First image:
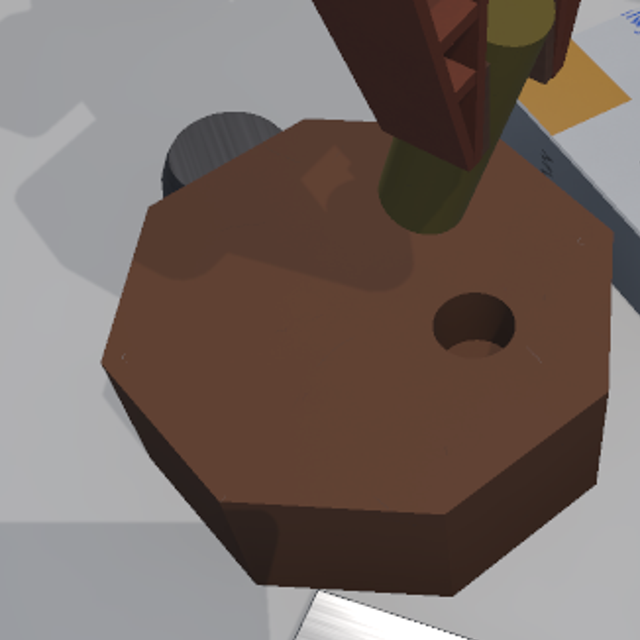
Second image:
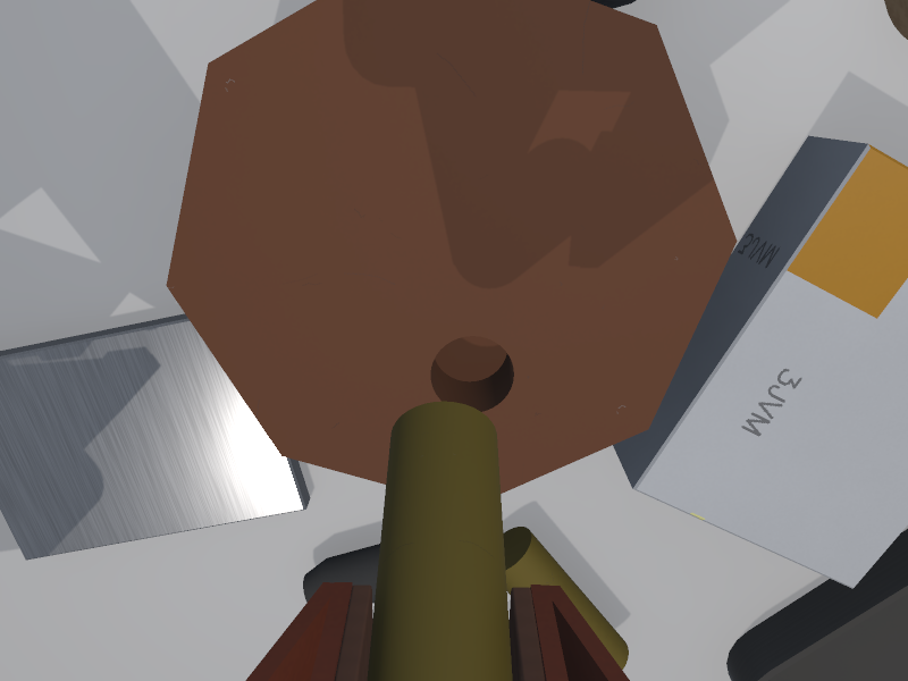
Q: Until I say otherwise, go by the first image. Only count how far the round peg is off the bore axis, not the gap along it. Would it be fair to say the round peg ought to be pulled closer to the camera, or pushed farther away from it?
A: pushed
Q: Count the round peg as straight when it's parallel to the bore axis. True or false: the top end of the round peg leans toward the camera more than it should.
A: True
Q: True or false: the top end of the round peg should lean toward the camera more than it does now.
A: False
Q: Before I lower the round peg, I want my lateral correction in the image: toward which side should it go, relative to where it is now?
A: The right.
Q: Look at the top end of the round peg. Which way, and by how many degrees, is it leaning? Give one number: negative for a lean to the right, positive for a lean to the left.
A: -16°
